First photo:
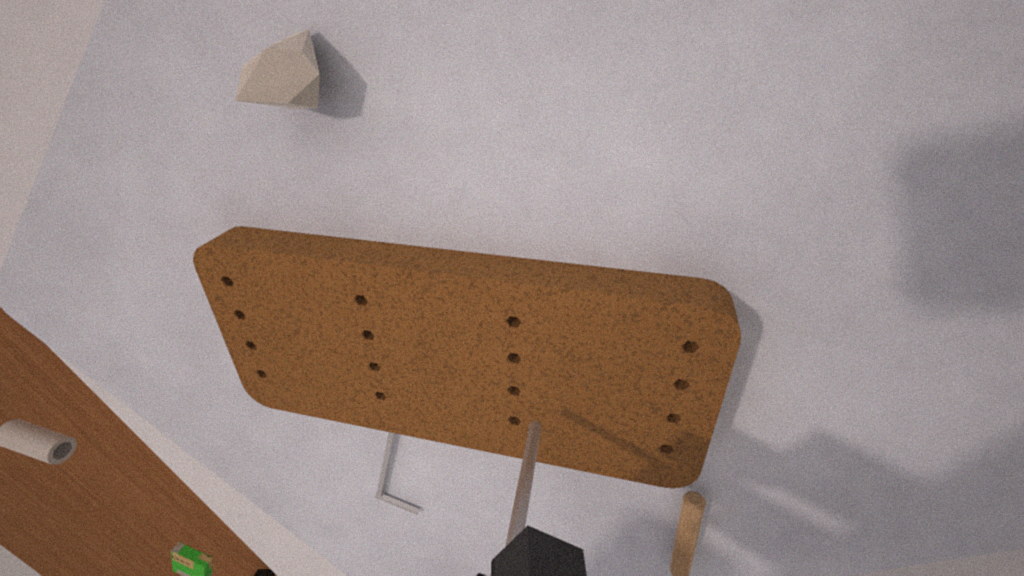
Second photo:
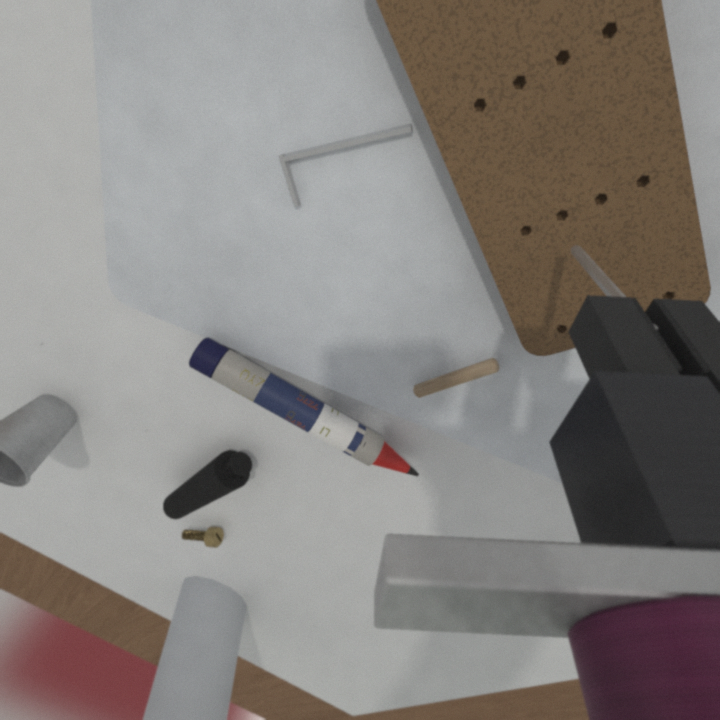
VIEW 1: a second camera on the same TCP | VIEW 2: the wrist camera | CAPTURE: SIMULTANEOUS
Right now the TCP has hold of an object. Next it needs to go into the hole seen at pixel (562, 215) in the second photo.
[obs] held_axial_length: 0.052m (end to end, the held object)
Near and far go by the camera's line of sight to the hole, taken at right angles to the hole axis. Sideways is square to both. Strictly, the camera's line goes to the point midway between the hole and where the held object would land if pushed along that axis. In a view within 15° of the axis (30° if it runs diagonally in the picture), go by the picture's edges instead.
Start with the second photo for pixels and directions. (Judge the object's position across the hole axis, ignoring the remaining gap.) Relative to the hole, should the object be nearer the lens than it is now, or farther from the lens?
Nearer
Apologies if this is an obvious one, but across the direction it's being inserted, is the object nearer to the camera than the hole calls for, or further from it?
further
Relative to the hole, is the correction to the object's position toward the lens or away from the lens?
Toward the lens
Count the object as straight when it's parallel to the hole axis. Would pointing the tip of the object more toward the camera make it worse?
Yes
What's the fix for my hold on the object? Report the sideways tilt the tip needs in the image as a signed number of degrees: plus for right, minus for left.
7°
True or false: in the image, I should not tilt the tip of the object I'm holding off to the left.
True
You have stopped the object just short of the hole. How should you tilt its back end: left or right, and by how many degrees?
Left, 7°
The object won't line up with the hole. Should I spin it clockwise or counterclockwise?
Spin it 18° counterclockwise.
